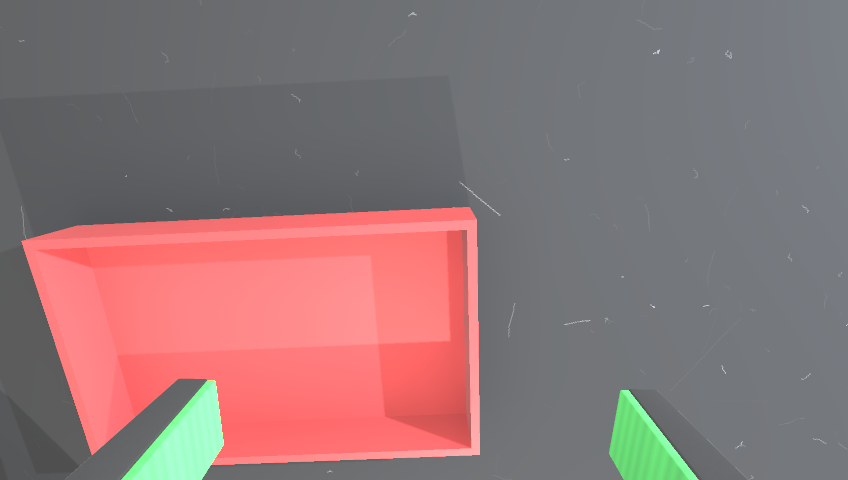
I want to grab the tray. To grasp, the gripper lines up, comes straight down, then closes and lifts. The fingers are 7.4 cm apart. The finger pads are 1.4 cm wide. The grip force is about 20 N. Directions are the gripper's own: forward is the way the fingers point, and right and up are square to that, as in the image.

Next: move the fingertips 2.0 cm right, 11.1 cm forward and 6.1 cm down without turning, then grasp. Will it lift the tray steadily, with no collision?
Yes

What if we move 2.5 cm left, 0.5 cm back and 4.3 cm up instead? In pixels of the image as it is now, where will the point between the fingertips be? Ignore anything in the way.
(255, 190)

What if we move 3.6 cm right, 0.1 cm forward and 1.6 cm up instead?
(618, 343)

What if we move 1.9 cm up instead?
(419, 324)

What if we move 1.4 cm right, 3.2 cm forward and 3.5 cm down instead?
(463, 443)
